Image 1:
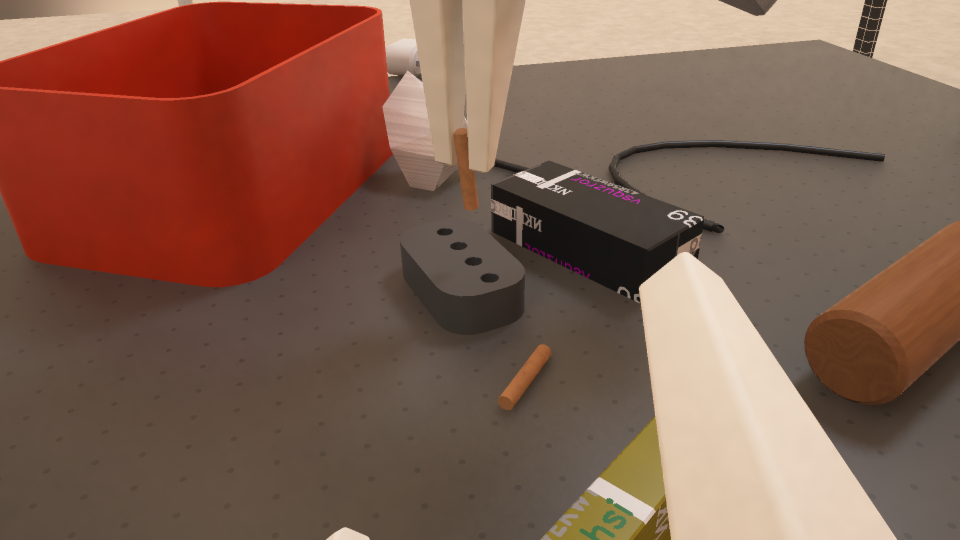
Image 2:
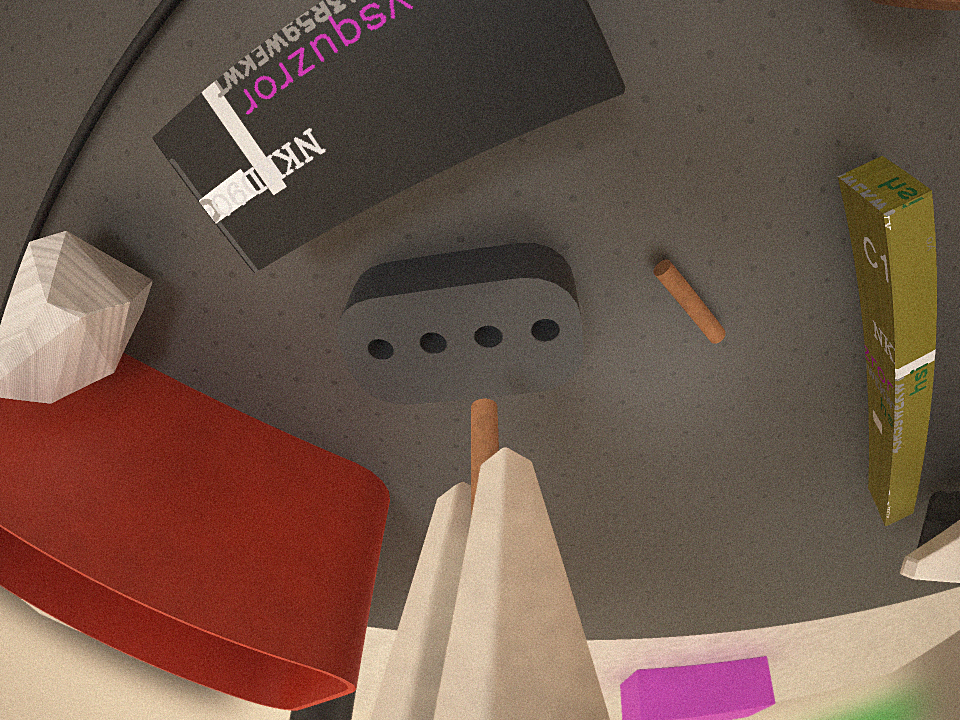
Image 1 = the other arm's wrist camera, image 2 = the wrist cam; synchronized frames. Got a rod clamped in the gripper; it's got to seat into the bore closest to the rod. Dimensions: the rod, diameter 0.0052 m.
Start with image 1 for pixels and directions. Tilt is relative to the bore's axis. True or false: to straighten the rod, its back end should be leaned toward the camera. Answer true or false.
false
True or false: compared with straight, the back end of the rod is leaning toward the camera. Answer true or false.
true
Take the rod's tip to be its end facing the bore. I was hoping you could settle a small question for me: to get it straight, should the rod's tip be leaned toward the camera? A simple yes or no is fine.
Yes
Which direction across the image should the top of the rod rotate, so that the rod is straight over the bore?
Right
